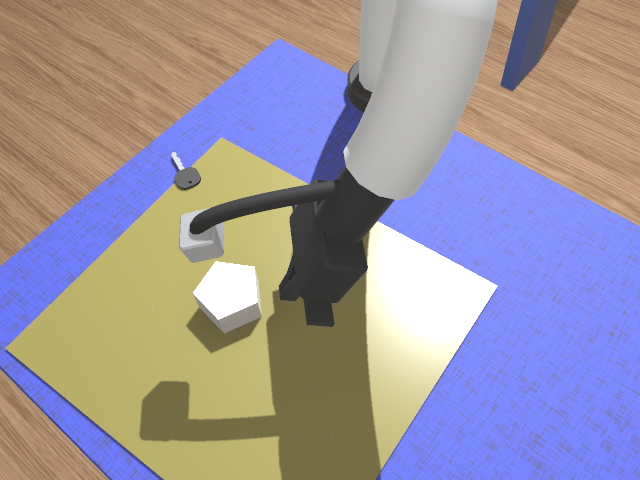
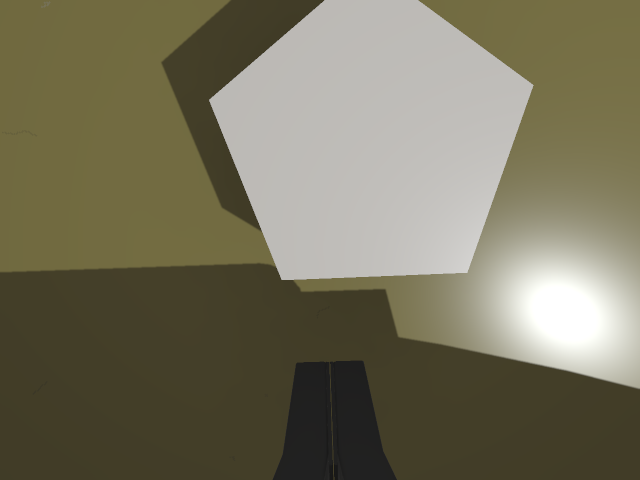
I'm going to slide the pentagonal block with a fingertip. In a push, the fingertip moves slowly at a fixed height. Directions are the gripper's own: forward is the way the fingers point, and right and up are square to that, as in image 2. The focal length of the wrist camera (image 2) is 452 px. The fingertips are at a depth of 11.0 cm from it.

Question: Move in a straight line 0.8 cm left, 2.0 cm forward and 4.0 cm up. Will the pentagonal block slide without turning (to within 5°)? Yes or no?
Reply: No

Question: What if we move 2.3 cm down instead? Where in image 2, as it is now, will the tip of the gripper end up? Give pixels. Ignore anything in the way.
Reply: (332, 430)

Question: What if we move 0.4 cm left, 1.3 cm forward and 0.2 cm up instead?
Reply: (313, 333)

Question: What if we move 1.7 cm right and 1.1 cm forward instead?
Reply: (393, 344)
